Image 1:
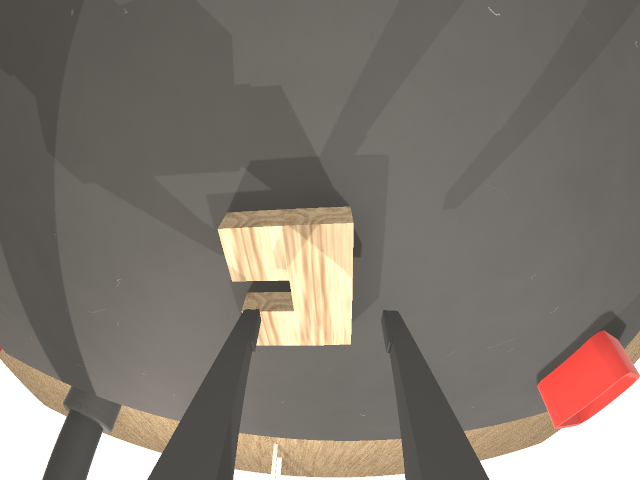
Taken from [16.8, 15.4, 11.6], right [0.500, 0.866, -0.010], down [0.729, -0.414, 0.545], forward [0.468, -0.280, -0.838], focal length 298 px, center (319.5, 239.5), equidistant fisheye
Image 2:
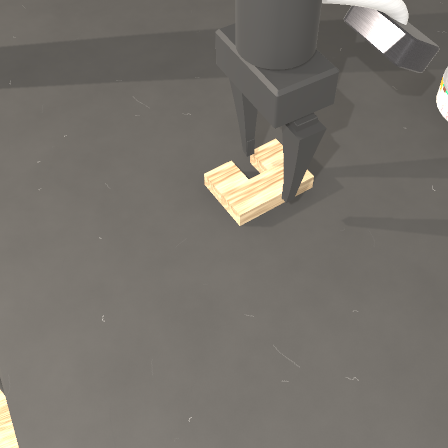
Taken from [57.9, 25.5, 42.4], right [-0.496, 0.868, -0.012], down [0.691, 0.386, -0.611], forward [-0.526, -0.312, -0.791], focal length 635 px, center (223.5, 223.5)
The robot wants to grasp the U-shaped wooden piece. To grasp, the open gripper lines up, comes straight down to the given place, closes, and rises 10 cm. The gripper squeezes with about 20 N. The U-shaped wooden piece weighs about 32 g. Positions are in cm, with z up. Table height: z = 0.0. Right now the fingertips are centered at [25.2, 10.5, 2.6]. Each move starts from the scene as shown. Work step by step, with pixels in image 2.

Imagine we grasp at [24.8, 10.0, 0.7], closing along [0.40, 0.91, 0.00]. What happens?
Open fingertips: [245, 167] and [284, 204]
Their height above the table: 0.7 cm
Way in: clear.
The fingers overlap it by 0.8 cm from their tips.
Width at the pads: 2.8 cm
Once gripped, the pads press on it head-on.
Weight: about 32 g
Center of mass: [259, 182], 1.3 cm horizontally from the middle of where it's gripped
The pads can hold that.
Answer: It's held firmly, and lifts cleanly.

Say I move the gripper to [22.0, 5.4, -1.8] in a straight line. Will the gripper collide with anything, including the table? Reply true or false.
Path of the gripper's tip: [267, 175] to [233, 165]
Height above the table: 2.6 cm to -1.8 cm
After 2.1 cm, a finger hits the U-shaped wooden piece at [278, 191].
Answer: true

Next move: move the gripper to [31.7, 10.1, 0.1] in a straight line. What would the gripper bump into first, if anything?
Path of the gripper's tip: [267, 175] to [226, 245]
Height above the table: 2.6 cm to 0.1 cm
After 3.4 cm, a finger hits the U-shaped wooden piece at [226, 189].
Answer: The U-shaped wooden piece

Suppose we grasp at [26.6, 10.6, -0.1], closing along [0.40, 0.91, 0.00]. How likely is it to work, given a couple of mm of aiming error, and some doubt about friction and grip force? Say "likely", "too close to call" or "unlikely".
Open fingertips: [241, 188] and [280, 227]
Their height above the table: -0.1 cm
Way in: a finger hits the U-shaped wooden piece at [237, 177].
Answer: unlikely

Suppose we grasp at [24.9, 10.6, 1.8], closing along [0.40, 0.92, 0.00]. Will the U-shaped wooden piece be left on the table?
Open fingertips: [250, 161] and [291, 199]
Their height above the table: 1.8 cm
Way in: clear.
Between the pads: nothing. They close 0.4 cm short of it.
Answer: Yes.
